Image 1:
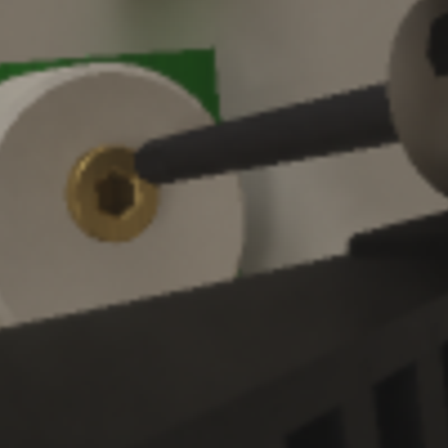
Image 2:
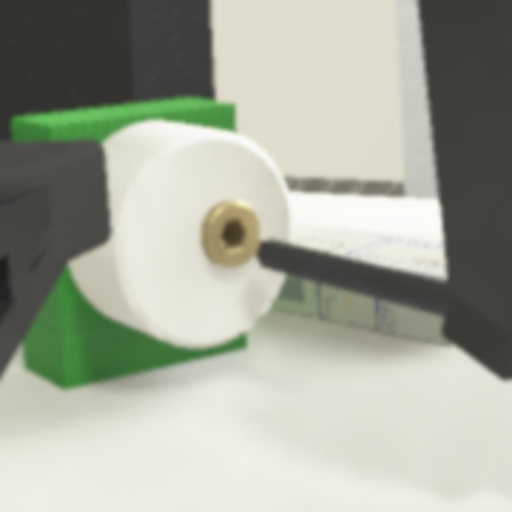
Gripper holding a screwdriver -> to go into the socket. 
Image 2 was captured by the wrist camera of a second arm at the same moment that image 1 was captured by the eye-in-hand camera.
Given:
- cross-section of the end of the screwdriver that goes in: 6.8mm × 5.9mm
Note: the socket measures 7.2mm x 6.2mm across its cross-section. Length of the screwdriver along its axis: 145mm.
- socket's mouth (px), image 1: (117, 194)
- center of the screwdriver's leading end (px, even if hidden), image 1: (150, 163)
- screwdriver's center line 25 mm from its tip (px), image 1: (236, 145)
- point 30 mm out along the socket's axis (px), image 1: (214, 201)
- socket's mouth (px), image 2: (235, 235)
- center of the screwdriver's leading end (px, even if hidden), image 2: (265, 252)
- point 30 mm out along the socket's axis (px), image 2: (320, 258)
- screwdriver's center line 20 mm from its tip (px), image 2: (329, 269)
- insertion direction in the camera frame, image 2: [-0.49, 0.01, 0.87]
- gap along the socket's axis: 5 mm
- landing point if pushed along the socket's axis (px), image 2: (251, 248)
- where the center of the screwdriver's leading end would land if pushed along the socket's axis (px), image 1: (136, 163)
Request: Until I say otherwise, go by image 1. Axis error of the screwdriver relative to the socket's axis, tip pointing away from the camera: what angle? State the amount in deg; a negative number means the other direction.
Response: -0.3
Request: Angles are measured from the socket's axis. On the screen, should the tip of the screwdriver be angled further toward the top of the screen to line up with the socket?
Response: Yes
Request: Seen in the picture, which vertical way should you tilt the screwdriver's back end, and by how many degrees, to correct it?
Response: Down, 5.7°
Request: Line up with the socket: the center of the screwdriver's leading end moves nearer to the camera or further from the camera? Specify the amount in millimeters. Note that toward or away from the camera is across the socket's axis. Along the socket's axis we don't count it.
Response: 3 mm nearer
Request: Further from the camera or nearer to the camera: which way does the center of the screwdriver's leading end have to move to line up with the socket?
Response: nearer
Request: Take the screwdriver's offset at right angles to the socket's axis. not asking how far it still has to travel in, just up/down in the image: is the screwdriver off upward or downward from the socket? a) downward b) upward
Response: b
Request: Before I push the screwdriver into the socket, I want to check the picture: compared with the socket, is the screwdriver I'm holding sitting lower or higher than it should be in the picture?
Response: higher
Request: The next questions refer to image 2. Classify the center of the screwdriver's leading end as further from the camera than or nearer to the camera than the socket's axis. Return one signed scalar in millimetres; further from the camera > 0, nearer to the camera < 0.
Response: +5
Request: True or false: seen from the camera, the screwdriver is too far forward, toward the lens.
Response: False
